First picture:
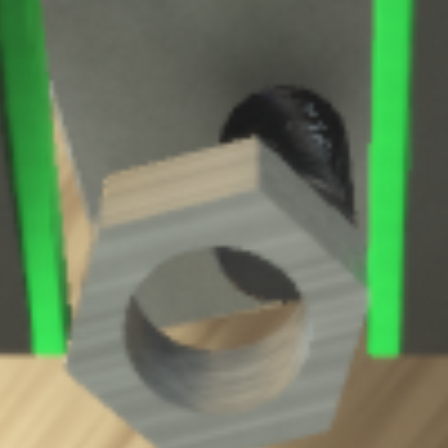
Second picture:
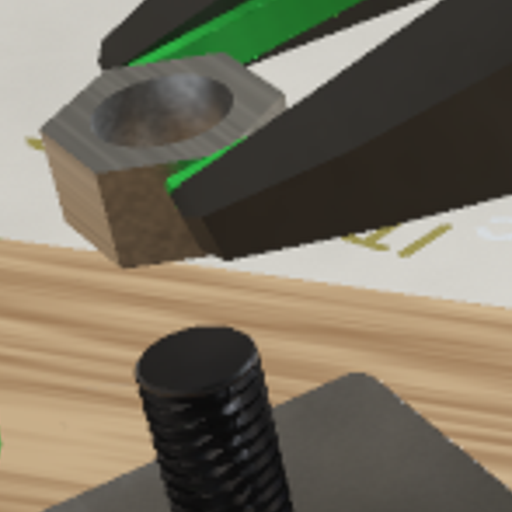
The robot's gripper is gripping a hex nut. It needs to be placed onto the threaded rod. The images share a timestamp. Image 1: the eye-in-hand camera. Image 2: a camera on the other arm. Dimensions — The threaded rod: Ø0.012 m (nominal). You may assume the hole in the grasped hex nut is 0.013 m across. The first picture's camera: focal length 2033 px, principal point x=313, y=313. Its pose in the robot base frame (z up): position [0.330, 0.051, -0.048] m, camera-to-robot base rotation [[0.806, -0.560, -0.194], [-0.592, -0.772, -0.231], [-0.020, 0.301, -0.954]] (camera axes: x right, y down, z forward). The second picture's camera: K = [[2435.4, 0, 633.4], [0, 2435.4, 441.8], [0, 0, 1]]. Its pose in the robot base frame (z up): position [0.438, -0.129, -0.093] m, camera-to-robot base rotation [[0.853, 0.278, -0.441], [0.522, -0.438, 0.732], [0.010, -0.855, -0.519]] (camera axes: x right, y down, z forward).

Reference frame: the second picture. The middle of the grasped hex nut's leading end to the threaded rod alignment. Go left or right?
left

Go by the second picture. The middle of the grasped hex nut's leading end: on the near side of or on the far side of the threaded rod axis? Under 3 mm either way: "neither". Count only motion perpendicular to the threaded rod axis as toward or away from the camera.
far side

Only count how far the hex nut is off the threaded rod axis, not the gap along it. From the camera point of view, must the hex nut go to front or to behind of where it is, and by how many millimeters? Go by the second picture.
To front, 5.0 mm

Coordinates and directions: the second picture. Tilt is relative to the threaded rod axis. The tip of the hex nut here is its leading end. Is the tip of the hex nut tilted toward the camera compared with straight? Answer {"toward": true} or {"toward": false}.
{"toward": false}

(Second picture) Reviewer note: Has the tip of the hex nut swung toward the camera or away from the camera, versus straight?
The tip has swung 2° away from the camera.
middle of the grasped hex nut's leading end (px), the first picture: x=218, y=271
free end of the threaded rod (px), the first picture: x=282, y=239
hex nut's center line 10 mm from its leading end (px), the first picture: x=217, y=331
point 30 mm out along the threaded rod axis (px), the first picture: x=280, y=413
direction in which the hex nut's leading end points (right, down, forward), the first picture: [-0.04, -0.43, 0.90]
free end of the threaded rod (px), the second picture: x=195, y=356
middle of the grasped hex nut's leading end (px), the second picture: x=185, y=207
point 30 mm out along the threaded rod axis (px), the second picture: x=125, y=69
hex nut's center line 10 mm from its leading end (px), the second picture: x=162, y=112
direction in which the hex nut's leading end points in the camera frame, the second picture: [0.10, 0.79, 0.60]
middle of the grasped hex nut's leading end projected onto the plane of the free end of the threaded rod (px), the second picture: x=213, y=324
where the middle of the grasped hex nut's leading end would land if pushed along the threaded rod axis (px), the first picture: x=223, y=206
